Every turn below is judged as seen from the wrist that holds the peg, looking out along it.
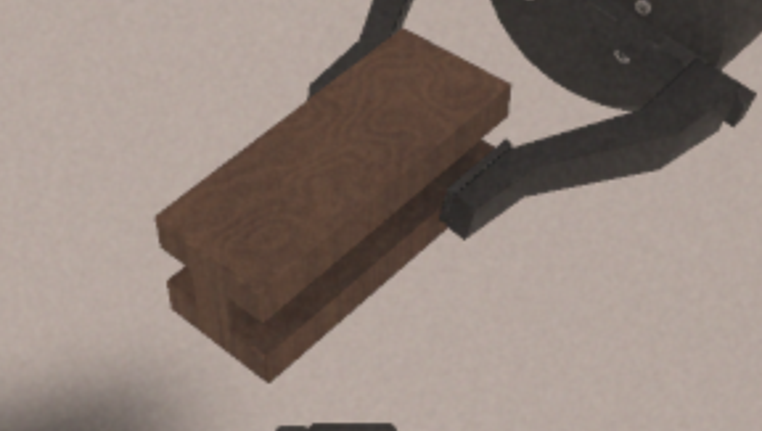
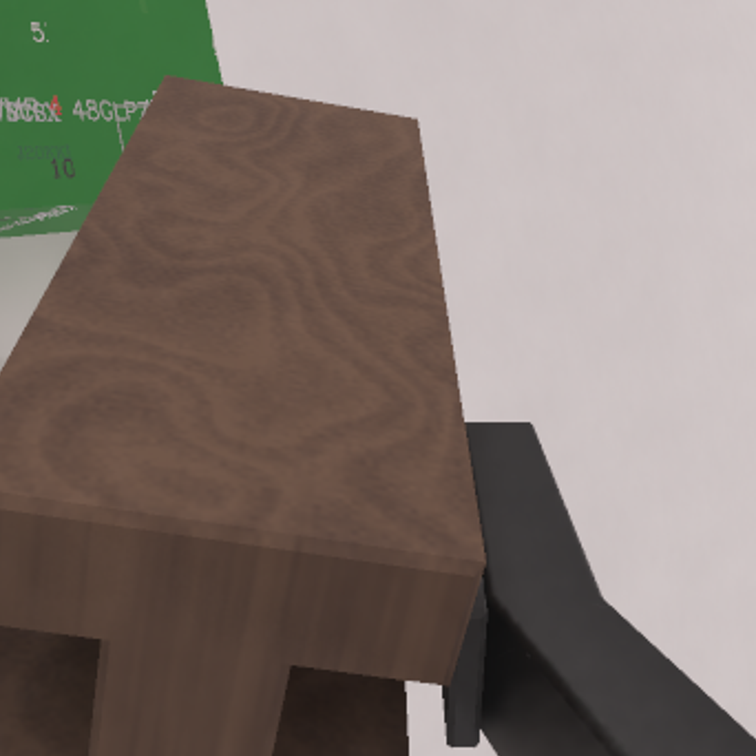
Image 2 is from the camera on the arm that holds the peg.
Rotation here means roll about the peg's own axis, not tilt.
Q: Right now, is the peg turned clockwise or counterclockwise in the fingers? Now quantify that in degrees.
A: 10° clockwise

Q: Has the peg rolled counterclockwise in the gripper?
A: no
